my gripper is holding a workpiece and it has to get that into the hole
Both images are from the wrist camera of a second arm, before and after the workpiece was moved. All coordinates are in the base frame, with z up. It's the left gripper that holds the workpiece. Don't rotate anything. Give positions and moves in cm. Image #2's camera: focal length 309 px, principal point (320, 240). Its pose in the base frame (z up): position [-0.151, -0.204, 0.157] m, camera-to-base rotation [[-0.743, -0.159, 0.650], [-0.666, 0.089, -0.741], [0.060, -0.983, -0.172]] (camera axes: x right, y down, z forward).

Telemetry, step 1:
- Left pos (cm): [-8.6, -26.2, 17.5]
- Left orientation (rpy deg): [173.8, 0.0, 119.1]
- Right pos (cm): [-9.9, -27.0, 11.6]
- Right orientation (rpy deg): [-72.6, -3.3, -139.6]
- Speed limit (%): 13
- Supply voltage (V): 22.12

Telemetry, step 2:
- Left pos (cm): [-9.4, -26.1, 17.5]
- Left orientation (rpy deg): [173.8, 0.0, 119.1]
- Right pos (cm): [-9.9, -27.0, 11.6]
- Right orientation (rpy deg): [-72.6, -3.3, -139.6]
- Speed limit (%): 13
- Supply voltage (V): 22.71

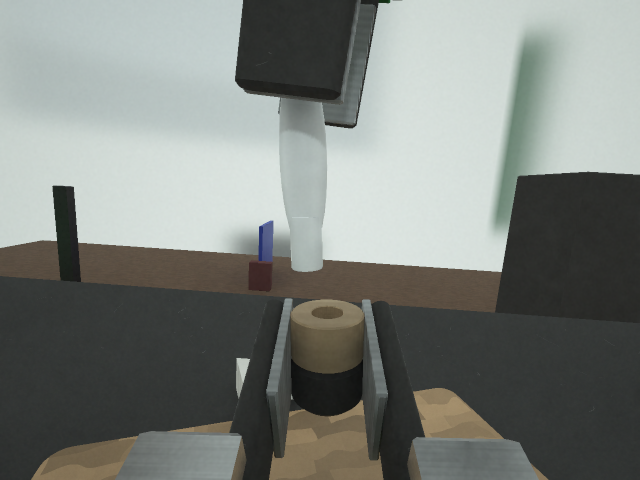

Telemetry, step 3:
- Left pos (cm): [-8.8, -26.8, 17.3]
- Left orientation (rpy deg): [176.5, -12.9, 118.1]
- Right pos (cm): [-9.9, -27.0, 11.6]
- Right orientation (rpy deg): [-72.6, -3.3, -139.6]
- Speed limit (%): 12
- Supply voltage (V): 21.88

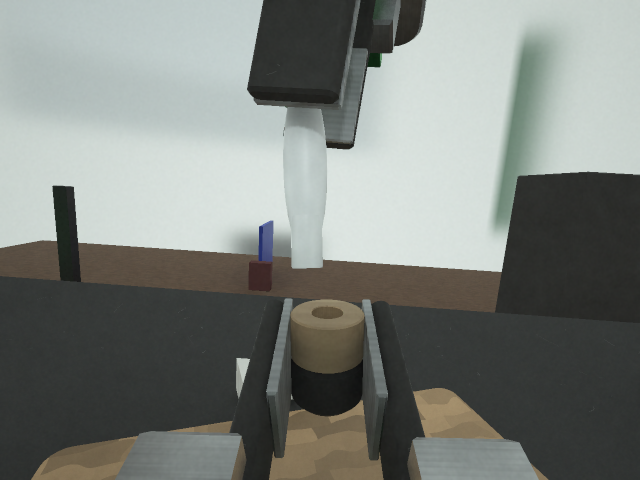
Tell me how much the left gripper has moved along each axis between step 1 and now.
[-0.2, -0.6, -0.2]
